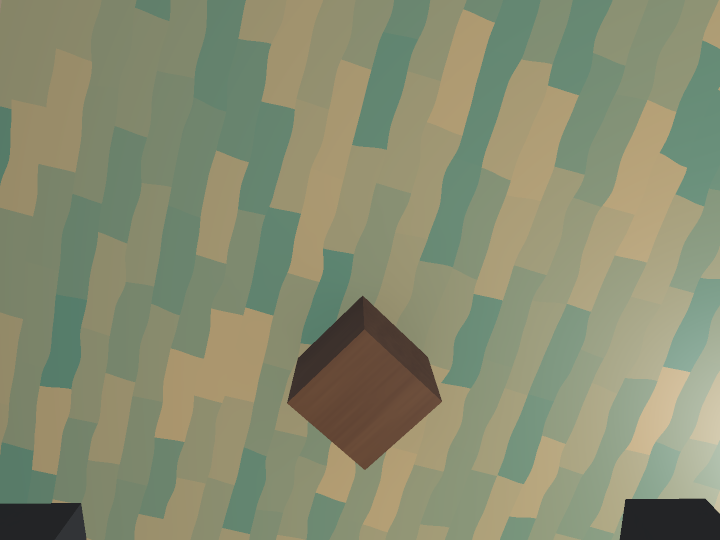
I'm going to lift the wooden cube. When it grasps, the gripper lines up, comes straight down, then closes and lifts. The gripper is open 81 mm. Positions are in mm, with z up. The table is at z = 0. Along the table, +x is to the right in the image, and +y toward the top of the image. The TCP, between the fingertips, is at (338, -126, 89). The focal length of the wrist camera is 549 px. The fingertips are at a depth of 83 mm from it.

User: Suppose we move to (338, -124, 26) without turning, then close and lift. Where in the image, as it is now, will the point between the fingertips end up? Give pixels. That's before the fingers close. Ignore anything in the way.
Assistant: (354, 348)

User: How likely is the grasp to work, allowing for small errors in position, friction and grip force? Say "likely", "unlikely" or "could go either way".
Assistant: unlikely
